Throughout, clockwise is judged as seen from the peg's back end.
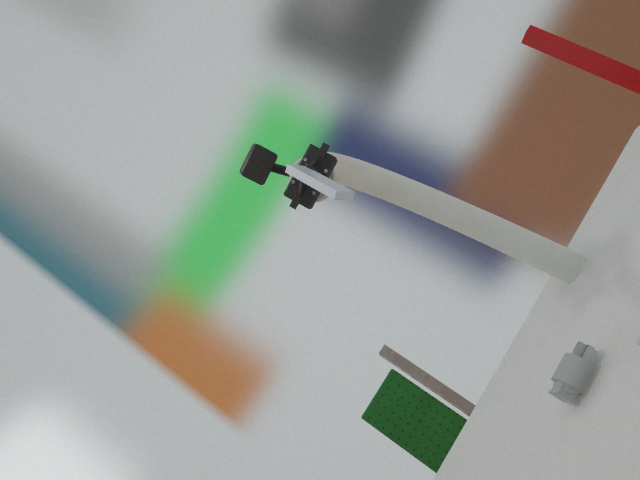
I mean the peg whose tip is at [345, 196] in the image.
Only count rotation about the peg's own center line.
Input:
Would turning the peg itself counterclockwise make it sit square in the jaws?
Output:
yes
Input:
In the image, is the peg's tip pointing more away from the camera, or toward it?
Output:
toward
